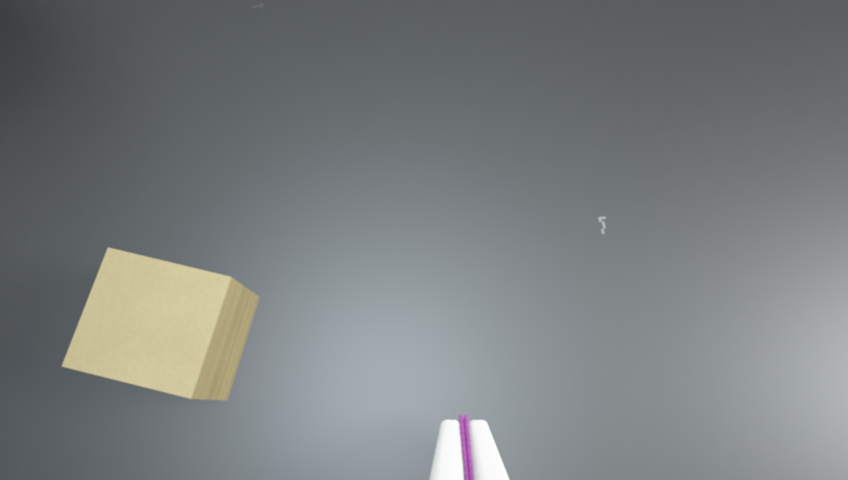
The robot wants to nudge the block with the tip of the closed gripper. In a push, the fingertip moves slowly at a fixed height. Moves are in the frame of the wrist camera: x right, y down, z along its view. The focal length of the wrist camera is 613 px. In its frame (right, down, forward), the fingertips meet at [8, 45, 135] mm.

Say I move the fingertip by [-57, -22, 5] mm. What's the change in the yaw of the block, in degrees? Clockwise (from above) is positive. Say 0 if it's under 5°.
0

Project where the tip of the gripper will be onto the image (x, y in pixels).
[210, 342]

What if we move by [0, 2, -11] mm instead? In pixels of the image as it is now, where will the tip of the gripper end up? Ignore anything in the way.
[465, 472]

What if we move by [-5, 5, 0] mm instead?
[437, 467]

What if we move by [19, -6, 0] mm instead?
[547, 416]
